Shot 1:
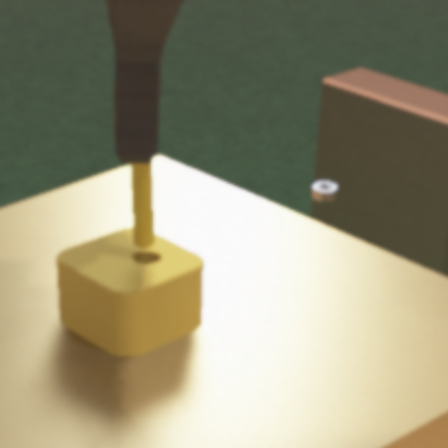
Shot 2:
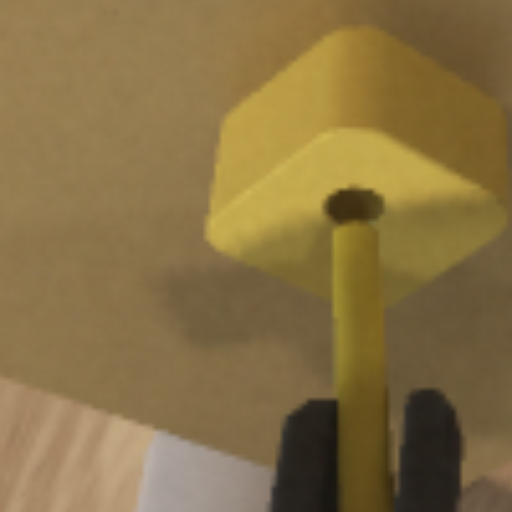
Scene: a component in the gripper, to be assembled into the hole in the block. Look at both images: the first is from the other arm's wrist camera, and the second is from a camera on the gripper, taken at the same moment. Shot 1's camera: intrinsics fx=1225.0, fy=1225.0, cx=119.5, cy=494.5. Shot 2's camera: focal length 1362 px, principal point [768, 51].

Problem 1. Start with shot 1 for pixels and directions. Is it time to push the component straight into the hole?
Not yet. Tilt the component's back end 4.2° further from the camera, pivoting on its tip. Then slide it straight in.
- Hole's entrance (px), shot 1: [146, 257]
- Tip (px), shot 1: [144, 244]
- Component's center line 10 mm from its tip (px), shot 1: [142, 197]
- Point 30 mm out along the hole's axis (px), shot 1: [146, 102]
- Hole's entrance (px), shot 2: [355, 207]
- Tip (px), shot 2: [355, 231]
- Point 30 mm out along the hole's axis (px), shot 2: [339, 494]
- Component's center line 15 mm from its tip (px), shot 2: [361, 367]
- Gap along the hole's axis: 3 mm
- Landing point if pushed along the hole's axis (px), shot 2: [356, 210]
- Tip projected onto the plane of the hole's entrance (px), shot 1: [144, 257]
